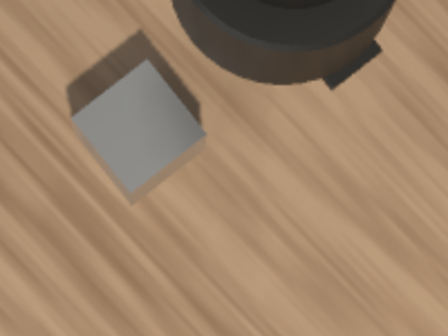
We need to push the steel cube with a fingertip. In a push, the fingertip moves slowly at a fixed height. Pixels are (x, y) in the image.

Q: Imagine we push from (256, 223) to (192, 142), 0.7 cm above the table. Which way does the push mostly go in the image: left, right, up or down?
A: up

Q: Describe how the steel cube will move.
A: It slides, and turns counterclockwise by about 20° (seen from above).
